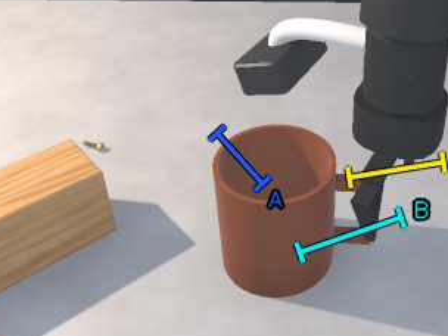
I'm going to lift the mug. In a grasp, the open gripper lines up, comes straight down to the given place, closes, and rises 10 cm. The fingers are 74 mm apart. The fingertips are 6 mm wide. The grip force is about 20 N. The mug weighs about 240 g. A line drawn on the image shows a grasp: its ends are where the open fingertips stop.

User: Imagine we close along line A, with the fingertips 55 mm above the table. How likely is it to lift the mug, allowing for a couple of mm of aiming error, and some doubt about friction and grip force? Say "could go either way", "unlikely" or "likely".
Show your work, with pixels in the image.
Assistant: Open fingertips: (217, 133) and (262, 183)
Way in: clear.
The fingers overlap it by 36 mm from their tips.
Width at the pads: 3 mm
Once gripped, the pads press on it head-on.
Weight: about 240 g
Center of mass: (285, 216), 44 mm horizontally from the middle of where it's gripped
The pads can hold that.
Answer: likely
